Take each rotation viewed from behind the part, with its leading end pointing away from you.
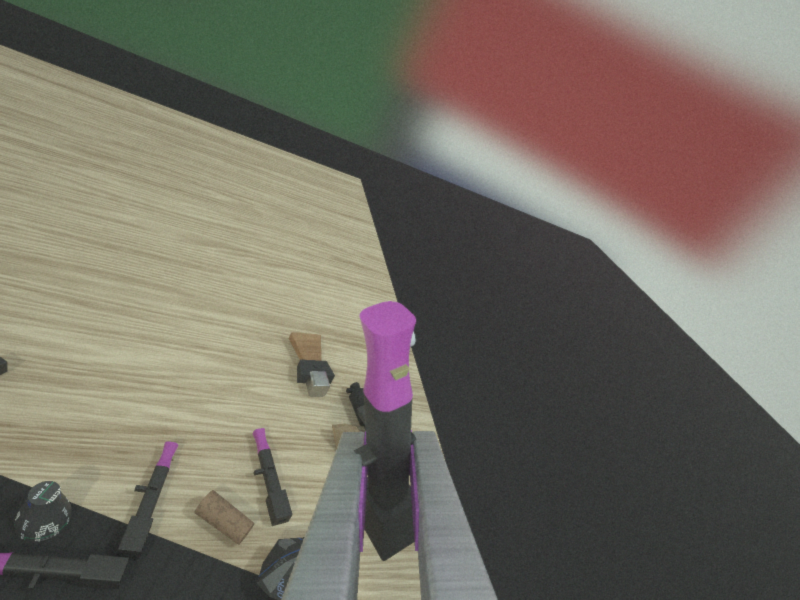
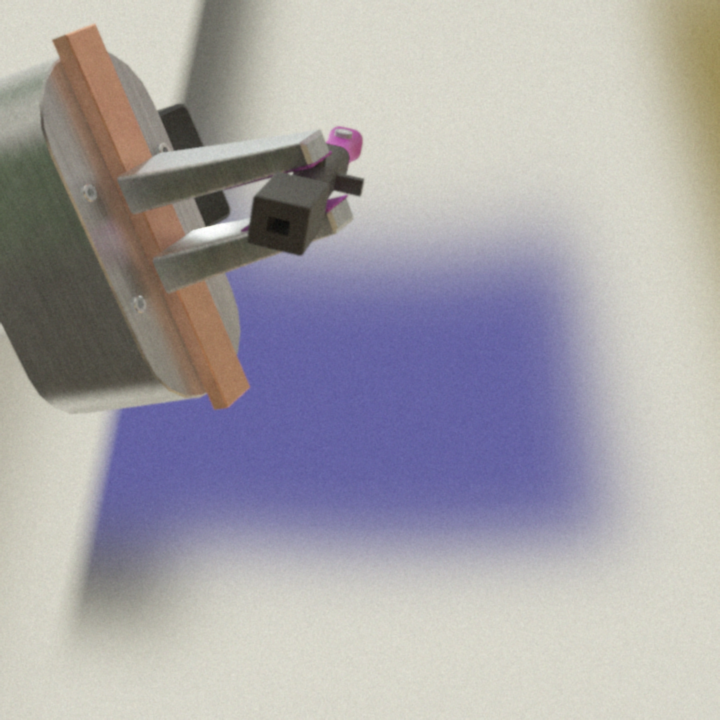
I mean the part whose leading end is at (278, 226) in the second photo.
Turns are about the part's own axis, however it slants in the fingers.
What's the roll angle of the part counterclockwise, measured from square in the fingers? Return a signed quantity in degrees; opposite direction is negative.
+31
